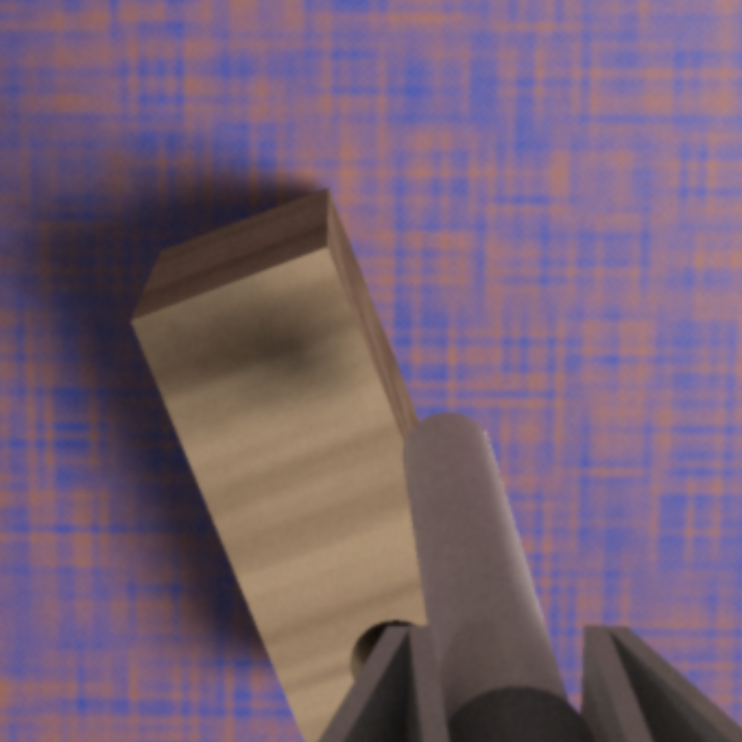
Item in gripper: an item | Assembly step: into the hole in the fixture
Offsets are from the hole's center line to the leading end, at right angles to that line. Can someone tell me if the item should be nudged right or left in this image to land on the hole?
It should be nudged left.
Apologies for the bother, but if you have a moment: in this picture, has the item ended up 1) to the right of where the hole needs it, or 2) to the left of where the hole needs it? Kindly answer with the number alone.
1
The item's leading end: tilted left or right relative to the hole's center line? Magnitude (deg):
Left, 1 degree
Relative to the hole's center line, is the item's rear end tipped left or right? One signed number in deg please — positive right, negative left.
1
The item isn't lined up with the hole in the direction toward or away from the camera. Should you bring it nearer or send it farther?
Farther
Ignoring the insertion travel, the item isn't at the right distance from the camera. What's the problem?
It's too close to the camera.
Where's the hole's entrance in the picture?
(395, 663)
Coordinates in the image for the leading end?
(446, 452)
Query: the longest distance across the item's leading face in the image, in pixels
80 px
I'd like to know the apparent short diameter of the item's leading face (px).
77 px
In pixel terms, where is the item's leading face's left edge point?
(406, 457)
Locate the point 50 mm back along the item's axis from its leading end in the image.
(493, 660)
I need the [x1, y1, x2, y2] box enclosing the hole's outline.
[350, 620, 441, 706]
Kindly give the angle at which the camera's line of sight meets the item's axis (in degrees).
19 degrees
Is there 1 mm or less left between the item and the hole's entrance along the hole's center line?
No
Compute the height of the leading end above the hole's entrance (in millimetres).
25.2 mm
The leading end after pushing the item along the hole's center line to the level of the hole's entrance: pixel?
(433, 382)
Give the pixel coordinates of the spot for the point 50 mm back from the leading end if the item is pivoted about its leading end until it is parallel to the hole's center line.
(486, 663)
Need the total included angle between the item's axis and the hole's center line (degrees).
1 degree
